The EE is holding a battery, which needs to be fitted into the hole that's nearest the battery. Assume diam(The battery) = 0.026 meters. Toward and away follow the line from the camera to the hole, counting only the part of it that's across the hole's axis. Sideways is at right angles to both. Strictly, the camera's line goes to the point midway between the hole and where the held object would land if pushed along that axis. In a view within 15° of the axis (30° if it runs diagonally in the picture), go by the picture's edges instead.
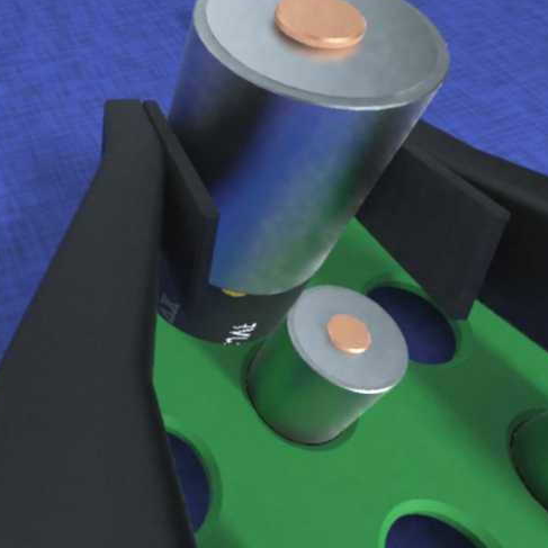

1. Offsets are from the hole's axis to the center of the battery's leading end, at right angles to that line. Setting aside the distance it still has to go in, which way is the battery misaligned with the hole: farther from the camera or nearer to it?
Farther
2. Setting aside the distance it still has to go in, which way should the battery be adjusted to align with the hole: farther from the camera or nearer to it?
Nearer
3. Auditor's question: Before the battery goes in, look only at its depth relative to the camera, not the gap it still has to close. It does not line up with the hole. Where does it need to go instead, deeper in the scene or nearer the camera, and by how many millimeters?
Nearer the camera, 9 mm
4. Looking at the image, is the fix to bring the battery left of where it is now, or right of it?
The fix is to bring it right.
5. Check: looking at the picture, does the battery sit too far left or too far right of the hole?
Too far left
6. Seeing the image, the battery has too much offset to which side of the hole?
The left
